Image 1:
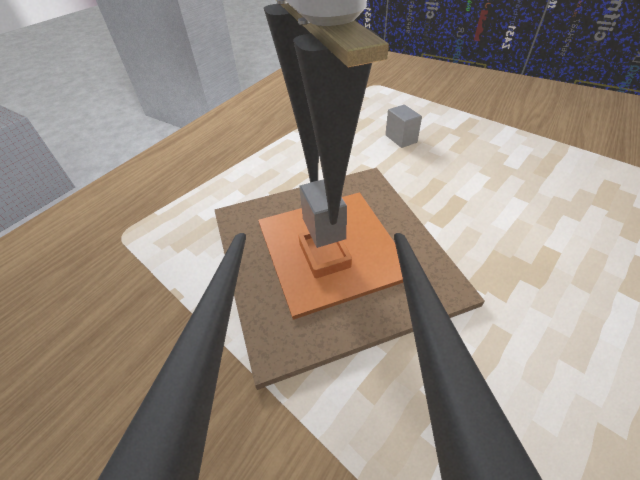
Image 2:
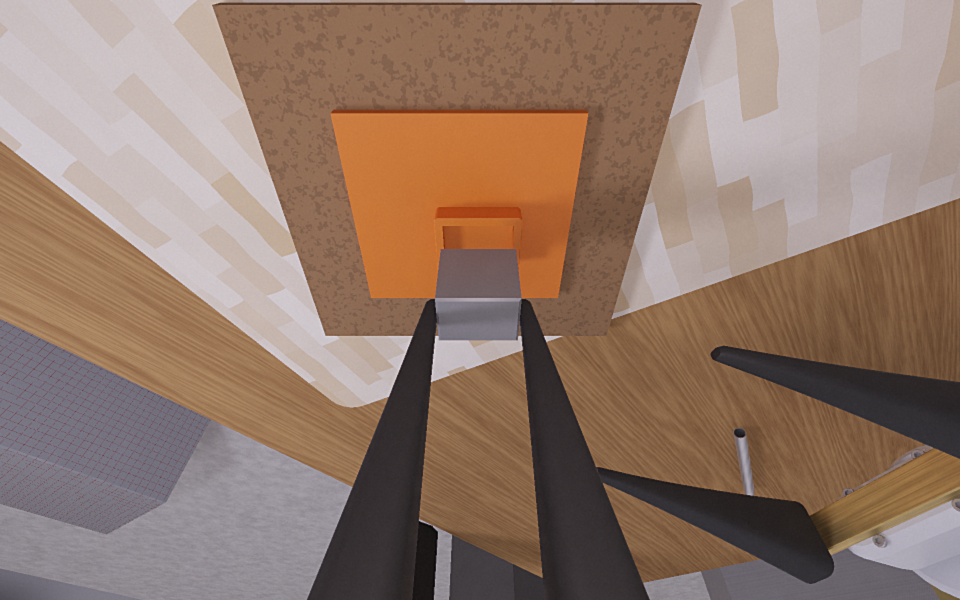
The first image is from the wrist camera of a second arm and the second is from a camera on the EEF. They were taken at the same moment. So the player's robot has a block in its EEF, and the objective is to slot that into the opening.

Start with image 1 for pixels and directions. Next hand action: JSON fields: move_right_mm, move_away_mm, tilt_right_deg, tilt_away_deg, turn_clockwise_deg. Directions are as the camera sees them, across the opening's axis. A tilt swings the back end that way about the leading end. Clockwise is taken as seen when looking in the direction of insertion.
{"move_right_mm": -0.4, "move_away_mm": 0.0, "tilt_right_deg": 0, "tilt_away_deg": 0, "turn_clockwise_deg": 0}
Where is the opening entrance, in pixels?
(324, 245)
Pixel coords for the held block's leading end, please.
(323, 229)
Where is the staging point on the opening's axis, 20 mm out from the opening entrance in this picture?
(323, 227)
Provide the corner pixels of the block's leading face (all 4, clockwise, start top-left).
(304, 220), (329, 213), (344, 239), (317, 247)
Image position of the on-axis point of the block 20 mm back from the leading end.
(323, 210)
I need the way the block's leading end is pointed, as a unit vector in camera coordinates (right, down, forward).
[0.04, 0.68, 0.73]
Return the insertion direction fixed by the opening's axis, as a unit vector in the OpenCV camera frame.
[0.04, 0.68, 0.73]
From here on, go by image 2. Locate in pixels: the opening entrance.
(478, 247)
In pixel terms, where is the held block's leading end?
(478, 268)
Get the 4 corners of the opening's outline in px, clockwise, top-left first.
(442, 225), (514, 225), (511, 267), (445, 267)
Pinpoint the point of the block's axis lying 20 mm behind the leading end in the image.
(478, 297)
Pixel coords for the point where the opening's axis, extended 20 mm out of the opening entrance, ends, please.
(478, 272)
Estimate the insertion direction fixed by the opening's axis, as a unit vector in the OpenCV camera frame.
[0.00, -0.67, 0.74]
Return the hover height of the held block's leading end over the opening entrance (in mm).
18.1 mm
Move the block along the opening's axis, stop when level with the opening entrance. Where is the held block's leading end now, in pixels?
(478, 246)
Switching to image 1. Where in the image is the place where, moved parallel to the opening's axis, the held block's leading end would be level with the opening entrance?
(324, 245)
